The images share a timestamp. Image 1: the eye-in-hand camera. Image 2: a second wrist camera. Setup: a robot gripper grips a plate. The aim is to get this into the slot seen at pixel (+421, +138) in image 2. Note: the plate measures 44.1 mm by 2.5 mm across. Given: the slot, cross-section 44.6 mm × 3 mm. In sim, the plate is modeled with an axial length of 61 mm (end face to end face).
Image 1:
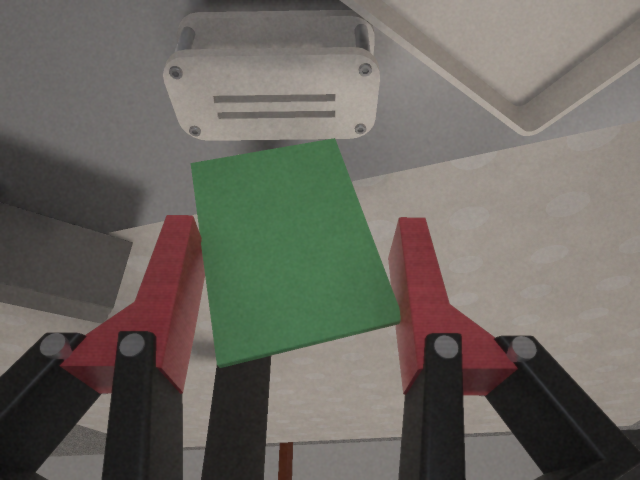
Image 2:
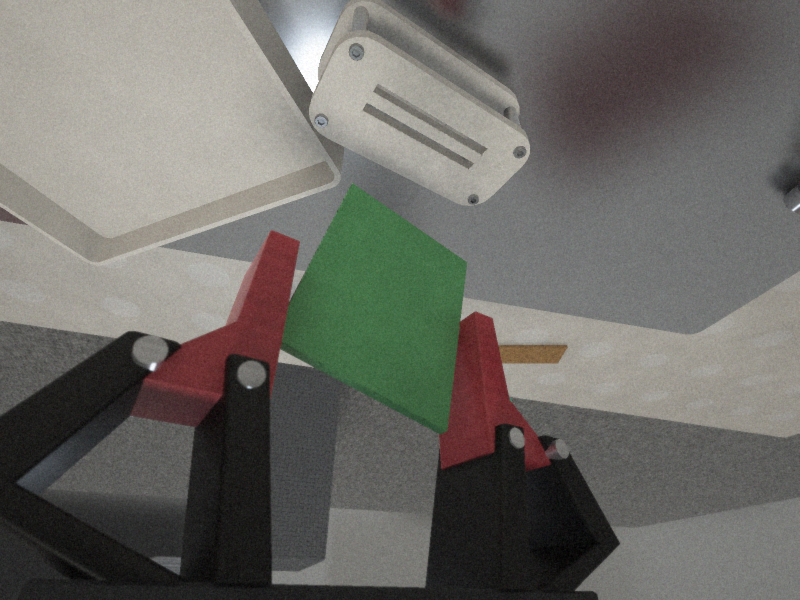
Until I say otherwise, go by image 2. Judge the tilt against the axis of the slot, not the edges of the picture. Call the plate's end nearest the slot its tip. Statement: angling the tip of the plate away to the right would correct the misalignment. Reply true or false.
false
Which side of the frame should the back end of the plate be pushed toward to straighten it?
Right
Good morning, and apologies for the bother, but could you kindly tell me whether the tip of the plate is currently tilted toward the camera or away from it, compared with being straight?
Away
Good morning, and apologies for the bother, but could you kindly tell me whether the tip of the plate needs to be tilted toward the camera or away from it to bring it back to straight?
Toward
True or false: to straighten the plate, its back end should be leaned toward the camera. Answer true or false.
false
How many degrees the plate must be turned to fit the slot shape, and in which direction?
2° counterclockwise
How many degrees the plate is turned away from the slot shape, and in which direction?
2° clockwise
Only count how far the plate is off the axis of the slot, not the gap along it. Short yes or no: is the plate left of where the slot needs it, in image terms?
Yes
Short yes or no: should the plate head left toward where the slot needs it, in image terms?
No
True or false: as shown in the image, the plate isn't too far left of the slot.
False
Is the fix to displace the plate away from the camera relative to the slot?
No
